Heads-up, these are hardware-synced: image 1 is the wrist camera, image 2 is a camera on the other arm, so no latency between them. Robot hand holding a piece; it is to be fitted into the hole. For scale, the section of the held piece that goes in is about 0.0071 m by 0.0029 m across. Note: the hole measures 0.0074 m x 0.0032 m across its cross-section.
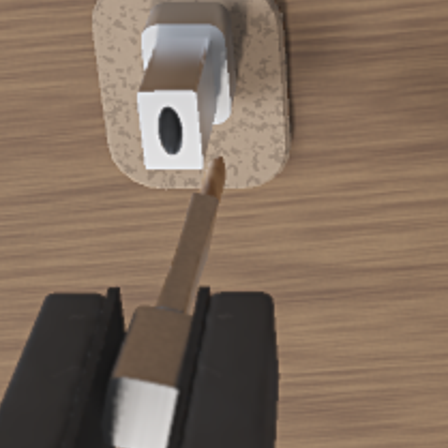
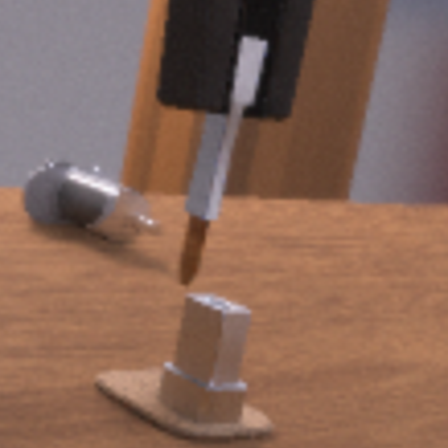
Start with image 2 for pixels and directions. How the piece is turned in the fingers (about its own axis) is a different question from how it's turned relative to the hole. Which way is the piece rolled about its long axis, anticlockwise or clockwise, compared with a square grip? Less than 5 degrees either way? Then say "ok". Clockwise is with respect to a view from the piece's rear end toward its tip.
clockwise
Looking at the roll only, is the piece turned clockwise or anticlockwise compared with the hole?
clockwise
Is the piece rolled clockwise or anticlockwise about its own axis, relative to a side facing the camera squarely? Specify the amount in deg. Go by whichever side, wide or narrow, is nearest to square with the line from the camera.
Can't tell exactly from this view: probably between 11 degrees clockwise and 43 degrees anticlockwise. A closer look or another angle would help.
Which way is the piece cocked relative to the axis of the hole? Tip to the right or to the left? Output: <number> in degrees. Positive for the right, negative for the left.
-2
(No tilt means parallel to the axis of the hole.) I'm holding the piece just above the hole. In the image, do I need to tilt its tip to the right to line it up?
Yes
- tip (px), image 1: (218, 166)
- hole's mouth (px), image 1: (170, 131)
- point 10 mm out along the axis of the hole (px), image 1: (159, 170)
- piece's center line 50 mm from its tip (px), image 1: (142, 410)
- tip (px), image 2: (184, 284)
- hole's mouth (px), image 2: (218, 303)
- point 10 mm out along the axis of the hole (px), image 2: (227, 256)
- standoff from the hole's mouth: 2.9 mm
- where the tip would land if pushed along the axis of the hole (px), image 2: (181, 298)
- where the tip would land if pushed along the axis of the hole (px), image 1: (221, 155)
